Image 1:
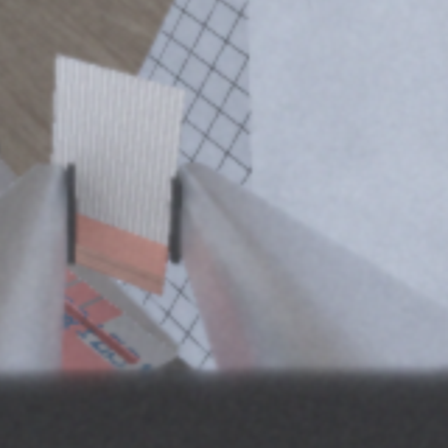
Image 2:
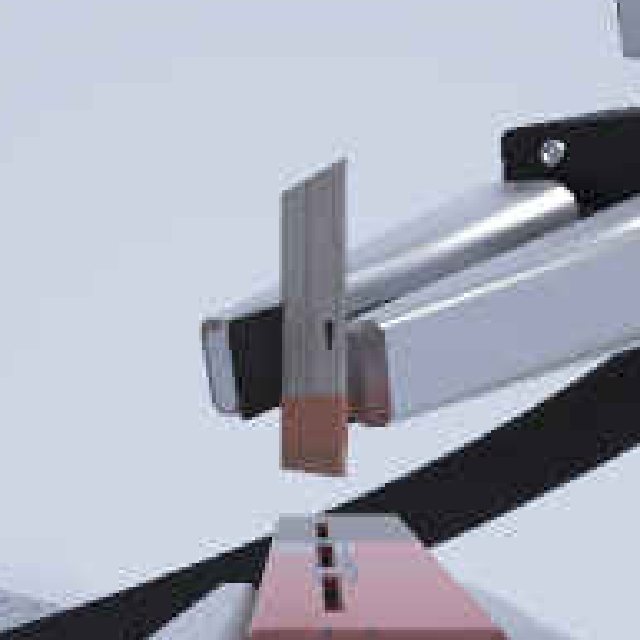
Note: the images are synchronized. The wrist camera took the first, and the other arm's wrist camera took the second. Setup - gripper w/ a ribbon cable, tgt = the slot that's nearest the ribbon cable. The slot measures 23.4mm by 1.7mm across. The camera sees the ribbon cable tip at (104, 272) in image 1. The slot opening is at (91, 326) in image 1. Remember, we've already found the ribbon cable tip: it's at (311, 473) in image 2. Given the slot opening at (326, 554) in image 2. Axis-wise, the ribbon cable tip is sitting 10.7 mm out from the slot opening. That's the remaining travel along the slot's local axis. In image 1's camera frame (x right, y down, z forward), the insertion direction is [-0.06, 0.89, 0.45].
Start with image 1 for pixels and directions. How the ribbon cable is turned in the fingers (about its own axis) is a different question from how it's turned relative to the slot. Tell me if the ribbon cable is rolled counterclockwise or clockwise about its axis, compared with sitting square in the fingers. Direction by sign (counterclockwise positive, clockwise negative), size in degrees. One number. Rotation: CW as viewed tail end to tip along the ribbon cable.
-31
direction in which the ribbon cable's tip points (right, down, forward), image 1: [-0.06, 0.89, 0.45]
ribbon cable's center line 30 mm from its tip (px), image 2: (311, 236)
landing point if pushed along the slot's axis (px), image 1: (100, 322)
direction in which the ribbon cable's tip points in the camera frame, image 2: [0.00, 0.99, 0.13]
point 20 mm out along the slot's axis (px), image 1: (98, 230)
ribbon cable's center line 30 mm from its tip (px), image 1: (116, 115)
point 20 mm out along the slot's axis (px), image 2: (326, 401)
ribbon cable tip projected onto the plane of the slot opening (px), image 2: (311, 554)

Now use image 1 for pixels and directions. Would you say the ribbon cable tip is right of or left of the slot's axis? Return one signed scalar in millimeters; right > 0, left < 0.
1

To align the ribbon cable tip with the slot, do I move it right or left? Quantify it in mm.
left, 1 mm

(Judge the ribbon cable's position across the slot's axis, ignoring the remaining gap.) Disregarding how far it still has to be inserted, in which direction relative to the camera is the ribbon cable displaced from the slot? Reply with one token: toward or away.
away

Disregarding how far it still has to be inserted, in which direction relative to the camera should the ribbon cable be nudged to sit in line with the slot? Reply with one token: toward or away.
toward

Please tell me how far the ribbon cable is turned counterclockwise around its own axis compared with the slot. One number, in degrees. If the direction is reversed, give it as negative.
20

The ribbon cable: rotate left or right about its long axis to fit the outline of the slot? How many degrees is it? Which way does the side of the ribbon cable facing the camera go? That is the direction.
left, 20°

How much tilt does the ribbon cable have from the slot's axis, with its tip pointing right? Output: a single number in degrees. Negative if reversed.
0
